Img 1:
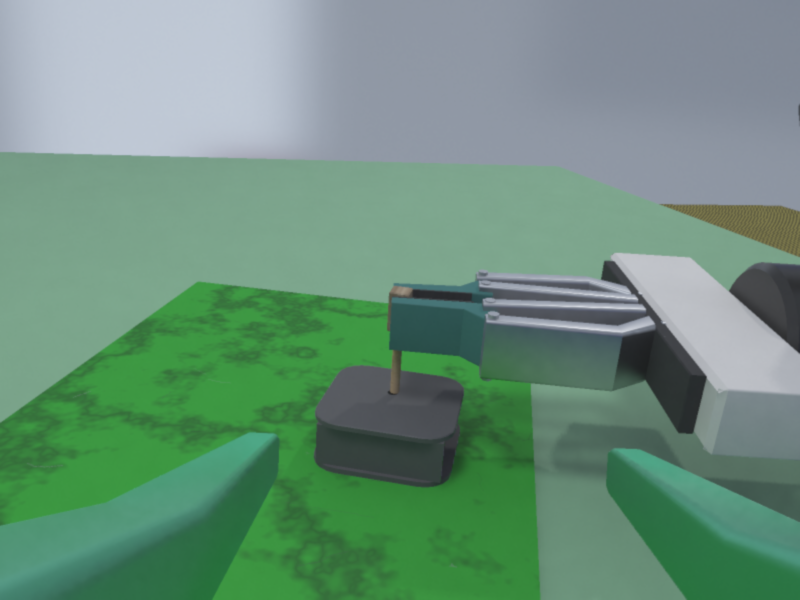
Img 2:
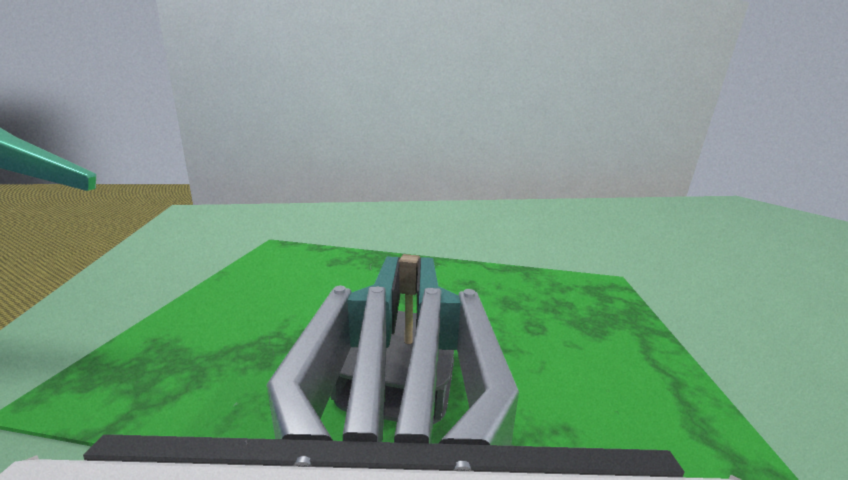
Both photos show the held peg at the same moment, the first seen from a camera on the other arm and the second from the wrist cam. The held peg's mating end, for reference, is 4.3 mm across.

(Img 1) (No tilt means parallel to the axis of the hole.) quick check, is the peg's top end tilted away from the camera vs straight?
no
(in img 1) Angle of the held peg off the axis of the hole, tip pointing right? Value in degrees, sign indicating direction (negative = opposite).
0
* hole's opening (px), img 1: (392,392)
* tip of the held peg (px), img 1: (394,392)
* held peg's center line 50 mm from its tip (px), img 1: (401,291)
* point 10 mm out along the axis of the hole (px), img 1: (393,373)
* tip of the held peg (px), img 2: (408,342)
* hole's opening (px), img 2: (408,341)
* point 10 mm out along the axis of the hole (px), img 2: (409,326)
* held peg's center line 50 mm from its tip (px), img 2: (409,258)
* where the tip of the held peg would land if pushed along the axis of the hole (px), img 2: (408,342)
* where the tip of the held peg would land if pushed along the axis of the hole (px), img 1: (394,392)
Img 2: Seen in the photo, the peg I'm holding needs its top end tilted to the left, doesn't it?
No
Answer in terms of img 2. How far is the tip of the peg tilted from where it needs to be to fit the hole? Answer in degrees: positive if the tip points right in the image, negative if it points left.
+2°
